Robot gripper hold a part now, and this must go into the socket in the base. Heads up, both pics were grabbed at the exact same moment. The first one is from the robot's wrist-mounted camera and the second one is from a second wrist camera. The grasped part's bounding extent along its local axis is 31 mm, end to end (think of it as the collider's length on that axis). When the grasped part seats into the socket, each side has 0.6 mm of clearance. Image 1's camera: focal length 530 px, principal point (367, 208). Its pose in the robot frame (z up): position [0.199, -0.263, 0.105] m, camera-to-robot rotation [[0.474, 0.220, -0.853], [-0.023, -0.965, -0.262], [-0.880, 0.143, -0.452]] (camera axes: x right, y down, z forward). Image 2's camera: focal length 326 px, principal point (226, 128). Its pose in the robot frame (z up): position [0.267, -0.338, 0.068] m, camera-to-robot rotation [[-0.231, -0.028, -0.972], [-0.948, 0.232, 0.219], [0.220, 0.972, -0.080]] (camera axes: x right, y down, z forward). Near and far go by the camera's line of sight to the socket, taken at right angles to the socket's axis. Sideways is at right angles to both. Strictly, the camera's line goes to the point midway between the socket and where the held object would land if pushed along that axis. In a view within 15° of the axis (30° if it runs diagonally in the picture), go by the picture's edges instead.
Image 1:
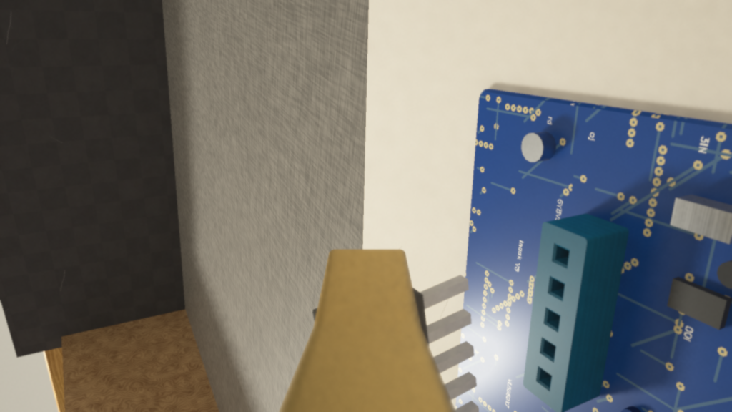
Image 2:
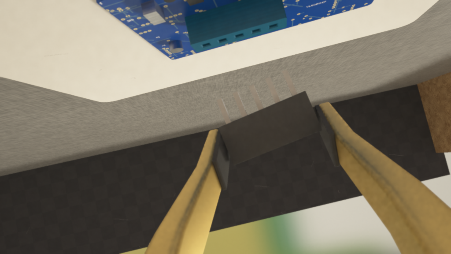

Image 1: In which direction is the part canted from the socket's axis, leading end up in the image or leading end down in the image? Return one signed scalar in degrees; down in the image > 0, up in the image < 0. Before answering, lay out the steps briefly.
Leading end at (470, 348)
10 mm back along its center line: (431, 367)
If it were straight, that would be at (430, 361)
The difference has a component of 6.4 px down in the image
At about 5.2 px/mm, that's 6.4 / 5.2 = 1.2 mm
Its tail end leans asin(1.2 / 10) = 7° that way, so its leading end points up in the image
=> -7

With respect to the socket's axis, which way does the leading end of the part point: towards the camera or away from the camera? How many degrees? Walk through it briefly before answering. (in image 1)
If it were straight, the part would be seen about 56° from end-on
It's seen about 62° from end-on
Its tail end leans 62 - 56 = 6° away from the camera, so its leading end points towards the camera
=> 6° towards
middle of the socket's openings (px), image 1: (551, 319)
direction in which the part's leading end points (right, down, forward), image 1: [0.87, -0.29, 0.39]
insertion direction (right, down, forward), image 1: [0.88, -0.14, 0.45]
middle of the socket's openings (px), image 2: (239, 35)
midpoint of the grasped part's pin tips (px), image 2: (251, 85)
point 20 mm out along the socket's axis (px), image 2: (248, 77)
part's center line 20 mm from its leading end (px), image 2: (268, 126)
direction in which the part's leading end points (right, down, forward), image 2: [-0.37, -0.92, 0.10]
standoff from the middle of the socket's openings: 23.8 mm
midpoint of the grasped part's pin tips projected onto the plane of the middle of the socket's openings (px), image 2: (239, 35)
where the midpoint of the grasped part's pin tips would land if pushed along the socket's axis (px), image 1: (552, 321)

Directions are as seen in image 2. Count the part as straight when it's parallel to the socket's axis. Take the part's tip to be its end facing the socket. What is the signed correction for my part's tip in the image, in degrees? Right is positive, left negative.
9°

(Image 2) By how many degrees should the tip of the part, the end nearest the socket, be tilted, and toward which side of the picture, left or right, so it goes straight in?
9° to the right
